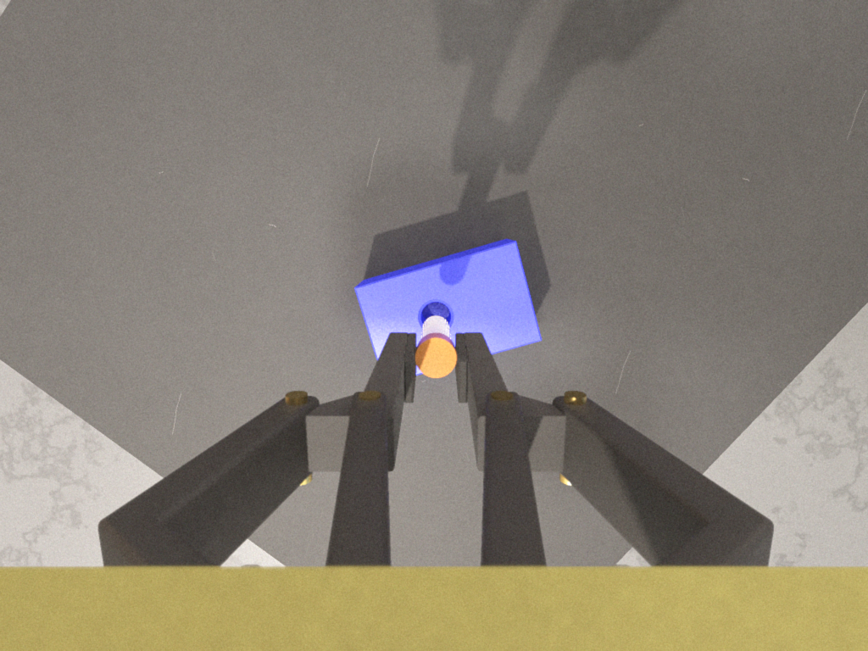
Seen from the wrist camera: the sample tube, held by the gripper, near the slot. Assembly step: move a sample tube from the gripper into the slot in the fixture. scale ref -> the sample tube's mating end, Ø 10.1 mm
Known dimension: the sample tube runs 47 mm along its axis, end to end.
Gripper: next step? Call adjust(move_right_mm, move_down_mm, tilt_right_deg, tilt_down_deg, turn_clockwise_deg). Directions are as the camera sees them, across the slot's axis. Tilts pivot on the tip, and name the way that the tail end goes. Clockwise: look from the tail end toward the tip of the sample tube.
adjust(0.0, 0.0, 0, 0, 0)
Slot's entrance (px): (435, 317)
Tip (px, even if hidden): (435, 328)
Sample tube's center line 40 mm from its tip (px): (435, 352)
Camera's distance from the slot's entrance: 24.4 cm
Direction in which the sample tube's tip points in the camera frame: [0.00, -0.18, 0.98]

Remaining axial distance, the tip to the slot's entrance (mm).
Hard to tell when looking along the axis: roughly 23 to 48 mm. A side view would settle it.
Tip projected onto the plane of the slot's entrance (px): (435, 317)
